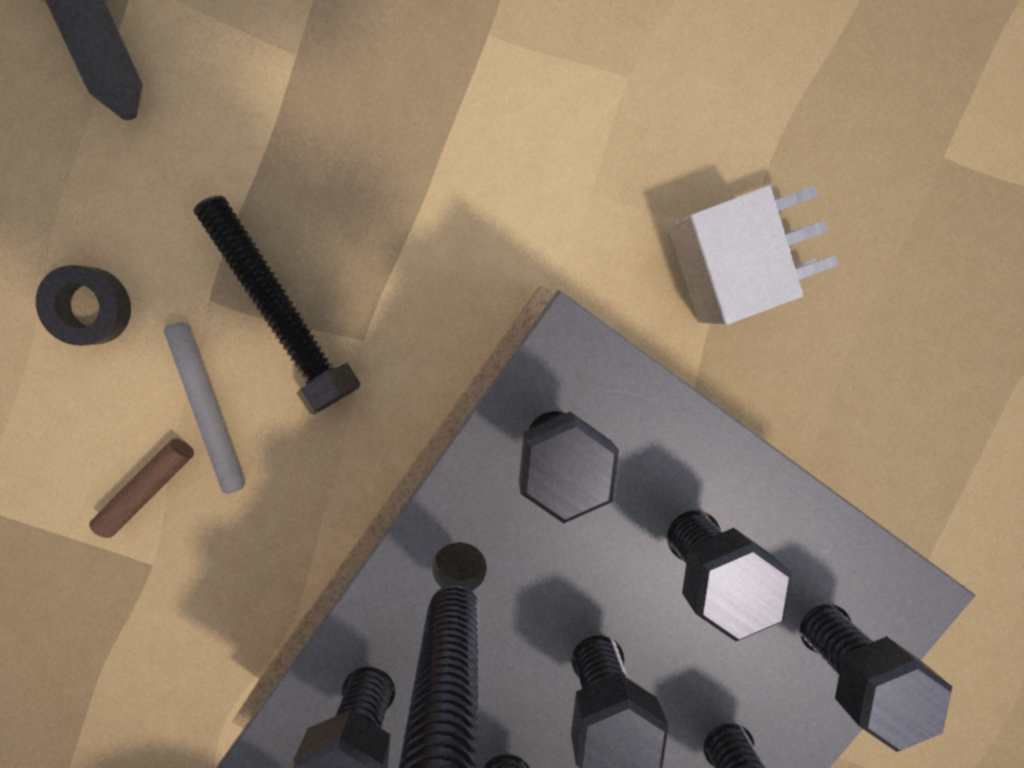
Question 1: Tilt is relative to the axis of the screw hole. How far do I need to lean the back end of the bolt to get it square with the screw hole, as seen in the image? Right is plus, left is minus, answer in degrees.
-2°
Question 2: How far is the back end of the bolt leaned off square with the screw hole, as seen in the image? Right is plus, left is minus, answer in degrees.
2°
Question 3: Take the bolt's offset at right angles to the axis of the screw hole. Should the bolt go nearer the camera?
Yes
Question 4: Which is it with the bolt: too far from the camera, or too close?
Too far from the camera, 1.2 mm.
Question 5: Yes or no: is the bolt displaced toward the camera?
No
